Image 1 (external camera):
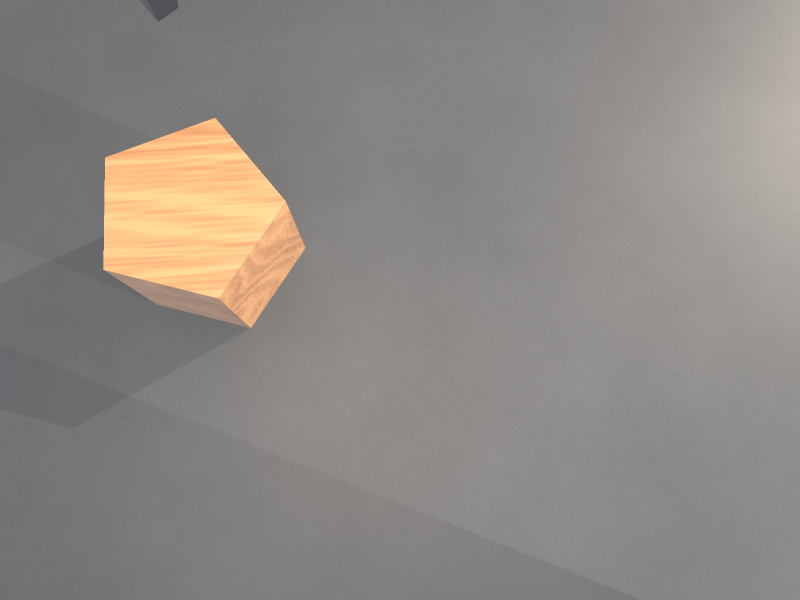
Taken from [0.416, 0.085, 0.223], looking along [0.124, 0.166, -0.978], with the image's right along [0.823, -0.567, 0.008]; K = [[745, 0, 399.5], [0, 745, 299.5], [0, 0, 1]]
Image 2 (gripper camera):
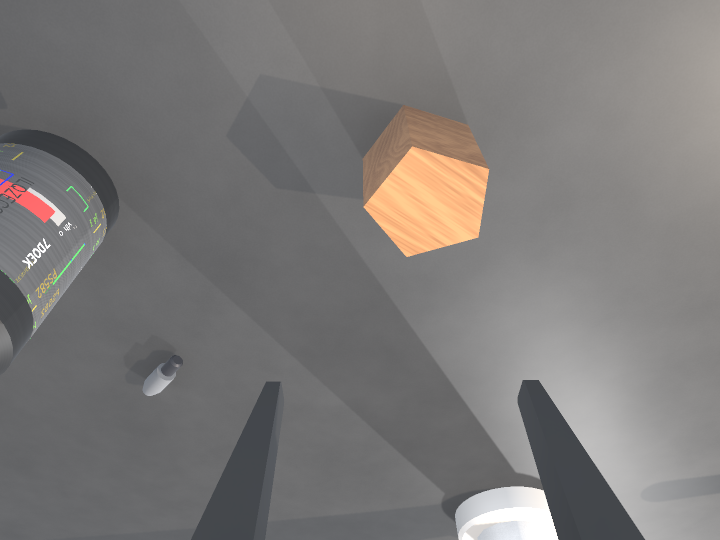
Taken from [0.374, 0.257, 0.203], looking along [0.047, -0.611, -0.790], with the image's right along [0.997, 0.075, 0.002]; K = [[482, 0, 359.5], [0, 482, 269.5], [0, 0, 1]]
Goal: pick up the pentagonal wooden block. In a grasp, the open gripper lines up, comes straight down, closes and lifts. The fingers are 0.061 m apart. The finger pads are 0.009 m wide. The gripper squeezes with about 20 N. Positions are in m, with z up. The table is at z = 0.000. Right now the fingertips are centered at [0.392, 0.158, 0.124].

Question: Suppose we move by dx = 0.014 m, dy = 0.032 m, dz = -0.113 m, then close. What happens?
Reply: It slips out as the fingers close.
